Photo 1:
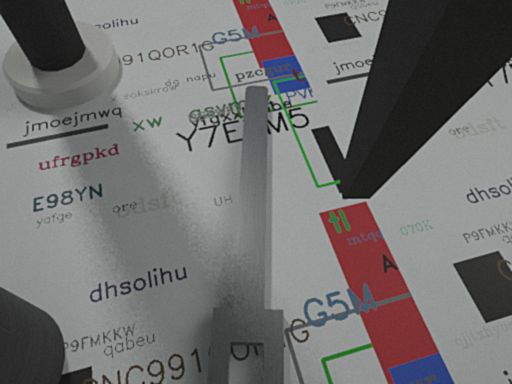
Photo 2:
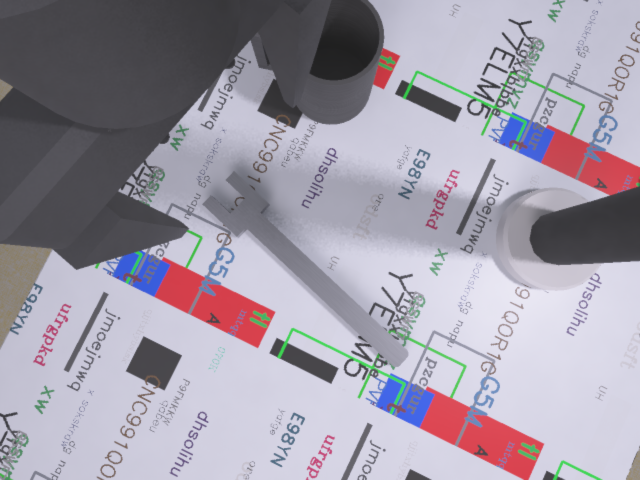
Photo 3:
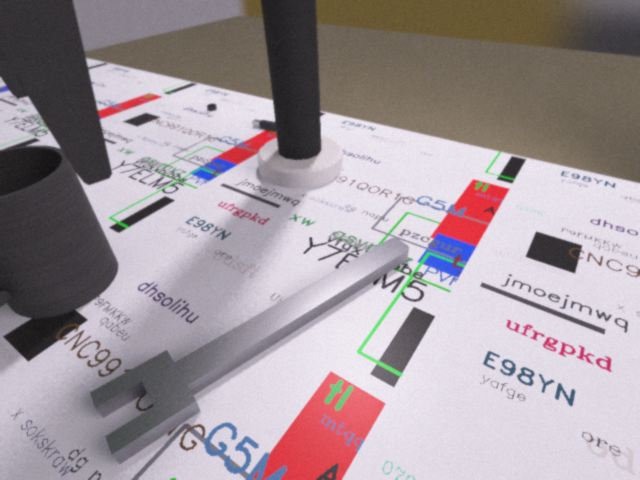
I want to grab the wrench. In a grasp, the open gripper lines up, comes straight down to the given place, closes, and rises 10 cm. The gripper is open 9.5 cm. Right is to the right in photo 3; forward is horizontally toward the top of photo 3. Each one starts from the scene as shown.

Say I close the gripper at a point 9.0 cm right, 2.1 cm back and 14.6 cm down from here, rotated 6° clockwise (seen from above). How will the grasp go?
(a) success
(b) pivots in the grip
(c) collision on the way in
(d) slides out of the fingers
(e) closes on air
c

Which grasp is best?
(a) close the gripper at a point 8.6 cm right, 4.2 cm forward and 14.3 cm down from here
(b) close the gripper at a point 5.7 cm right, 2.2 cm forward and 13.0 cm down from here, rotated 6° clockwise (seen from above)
(a)

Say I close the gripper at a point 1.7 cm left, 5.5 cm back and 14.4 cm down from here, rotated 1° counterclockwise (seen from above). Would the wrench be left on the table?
Yes.

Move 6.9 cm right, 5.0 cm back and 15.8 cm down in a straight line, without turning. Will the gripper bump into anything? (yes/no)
yes

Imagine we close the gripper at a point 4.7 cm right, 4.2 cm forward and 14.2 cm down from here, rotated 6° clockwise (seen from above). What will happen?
It's held firmly, and lifts cleanly.

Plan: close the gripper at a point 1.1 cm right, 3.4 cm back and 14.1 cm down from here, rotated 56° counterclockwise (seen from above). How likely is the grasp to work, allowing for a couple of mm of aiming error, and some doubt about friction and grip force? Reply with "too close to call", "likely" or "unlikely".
too close to call

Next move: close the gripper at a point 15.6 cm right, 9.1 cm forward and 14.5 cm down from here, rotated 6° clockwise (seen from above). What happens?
It swings in the fingers, since they grip too far from its center of mass.

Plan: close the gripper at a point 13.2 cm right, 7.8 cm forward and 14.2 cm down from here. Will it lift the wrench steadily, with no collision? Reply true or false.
false

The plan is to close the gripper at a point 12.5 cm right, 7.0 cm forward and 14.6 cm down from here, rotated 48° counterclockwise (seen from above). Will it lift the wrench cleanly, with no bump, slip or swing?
No.
